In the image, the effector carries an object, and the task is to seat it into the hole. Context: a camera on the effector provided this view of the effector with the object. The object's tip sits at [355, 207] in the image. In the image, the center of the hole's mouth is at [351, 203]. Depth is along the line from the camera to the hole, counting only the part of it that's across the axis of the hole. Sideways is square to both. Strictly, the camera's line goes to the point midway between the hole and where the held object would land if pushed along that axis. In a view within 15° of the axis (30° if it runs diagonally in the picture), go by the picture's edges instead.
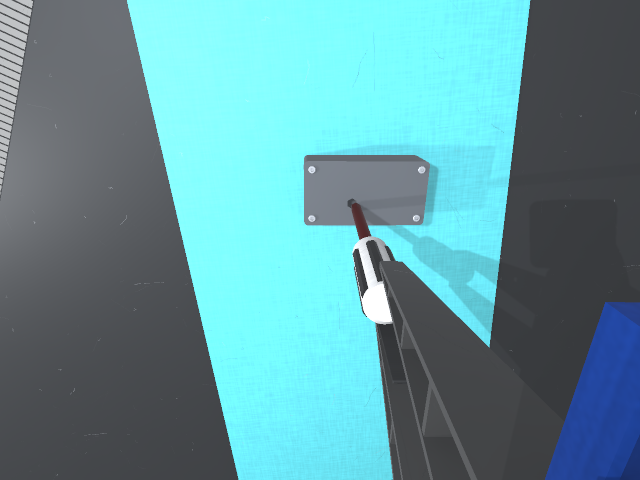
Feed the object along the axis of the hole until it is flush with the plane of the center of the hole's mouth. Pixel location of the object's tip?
[355, 206]
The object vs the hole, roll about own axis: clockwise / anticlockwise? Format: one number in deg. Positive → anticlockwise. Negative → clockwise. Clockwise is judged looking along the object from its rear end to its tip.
0
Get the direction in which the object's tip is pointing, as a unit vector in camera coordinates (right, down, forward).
[0.00, -0.36, 0.93]
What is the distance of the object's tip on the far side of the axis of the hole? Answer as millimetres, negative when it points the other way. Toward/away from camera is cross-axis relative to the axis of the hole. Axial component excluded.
2.9
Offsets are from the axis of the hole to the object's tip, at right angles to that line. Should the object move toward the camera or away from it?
toward
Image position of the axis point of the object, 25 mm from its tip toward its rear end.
[359, 218]
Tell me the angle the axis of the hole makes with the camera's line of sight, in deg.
18°
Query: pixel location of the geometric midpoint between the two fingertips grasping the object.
[388, 291]
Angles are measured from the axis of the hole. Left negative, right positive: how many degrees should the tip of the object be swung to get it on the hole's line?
-2°
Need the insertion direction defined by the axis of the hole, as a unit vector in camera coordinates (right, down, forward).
[-0.04, -0.37, 0.93]
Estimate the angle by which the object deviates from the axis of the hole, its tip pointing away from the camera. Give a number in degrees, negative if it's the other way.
2
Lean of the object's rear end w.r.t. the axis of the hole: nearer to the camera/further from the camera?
nearer
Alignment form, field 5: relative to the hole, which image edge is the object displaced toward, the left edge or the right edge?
Right edge
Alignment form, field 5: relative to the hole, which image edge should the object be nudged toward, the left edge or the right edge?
Left edge
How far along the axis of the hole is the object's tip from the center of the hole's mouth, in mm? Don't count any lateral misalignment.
1.7 mm
